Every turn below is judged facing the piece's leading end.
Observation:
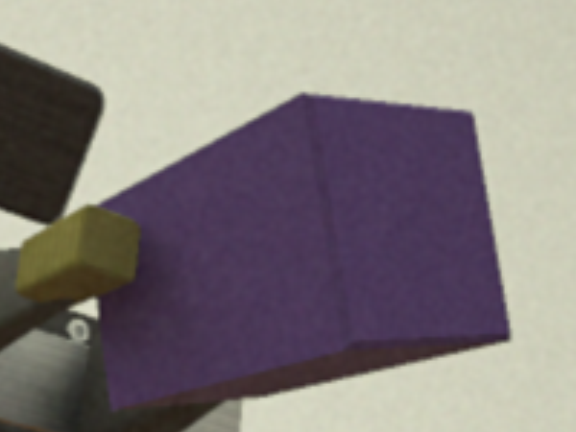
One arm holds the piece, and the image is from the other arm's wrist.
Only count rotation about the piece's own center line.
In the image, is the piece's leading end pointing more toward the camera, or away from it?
Toward
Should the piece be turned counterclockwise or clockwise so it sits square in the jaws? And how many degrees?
17° clockwise
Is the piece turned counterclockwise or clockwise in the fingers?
Counterclockwise
